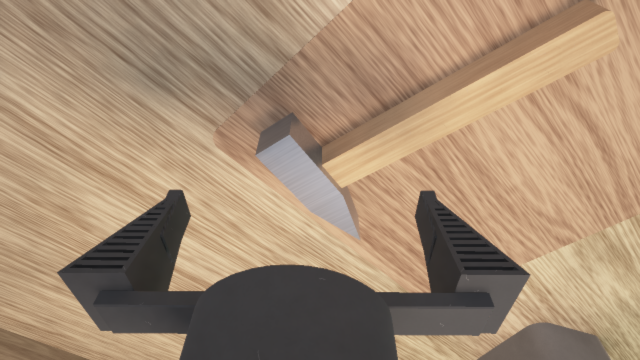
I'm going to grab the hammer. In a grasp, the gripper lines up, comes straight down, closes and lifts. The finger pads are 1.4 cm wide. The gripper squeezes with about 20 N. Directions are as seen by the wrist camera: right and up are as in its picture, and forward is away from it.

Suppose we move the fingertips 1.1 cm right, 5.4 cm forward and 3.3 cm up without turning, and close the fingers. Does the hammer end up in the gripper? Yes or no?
No

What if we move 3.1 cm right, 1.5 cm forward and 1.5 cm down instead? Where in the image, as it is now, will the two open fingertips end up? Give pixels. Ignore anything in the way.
[260, 230] and [471, 231]
